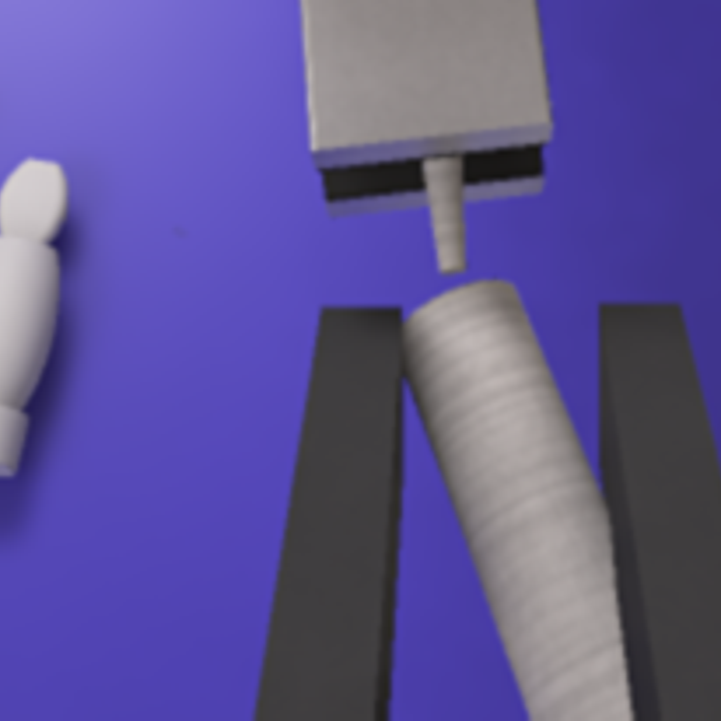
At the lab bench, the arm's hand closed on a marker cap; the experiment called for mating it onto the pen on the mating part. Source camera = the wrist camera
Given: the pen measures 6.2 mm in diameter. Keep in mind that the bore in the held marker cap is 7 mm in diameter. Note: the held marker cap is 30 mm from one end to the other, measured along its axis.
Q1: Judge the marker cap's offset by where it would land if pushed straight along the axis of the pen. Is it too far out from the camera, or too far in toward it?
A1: Too far out from the camera, 4.3 mm.

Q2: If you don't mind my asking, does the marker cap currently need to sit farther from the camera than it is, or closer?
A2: closer

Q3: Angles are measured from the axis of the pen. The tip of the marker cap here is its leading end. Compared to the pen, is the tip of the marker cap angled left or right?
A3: Left.

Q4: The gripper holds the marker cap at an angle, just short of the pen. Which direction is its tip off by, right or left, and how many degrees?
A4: Left, 16 degrees

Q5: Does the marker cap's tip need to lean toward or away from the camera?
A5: It needs to lean toward the camera.

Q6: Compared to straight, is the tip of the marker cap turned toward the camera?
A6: No

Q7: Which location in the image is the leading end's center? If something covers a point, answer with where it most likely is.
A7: (453, 313)

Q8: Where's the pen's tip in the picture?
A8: (453, 271)

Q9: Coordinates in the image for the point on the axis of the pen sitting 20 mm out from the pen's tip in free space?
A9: (487, 603)

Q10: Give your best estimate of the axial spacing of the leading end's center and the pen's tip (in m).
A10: 0.0019

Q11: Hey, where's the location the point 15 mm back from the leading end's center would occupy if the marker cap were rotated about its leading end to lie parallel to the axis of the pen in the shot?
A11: (477, 555)

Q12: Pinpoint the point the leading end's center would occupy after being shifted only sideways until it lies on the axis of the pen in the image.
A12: (456, 299)

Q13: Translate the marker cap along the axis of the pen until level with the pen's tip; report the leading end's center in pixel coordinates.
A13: (450, 285)

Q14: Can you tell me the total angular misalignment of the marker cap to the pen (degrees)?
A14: 18
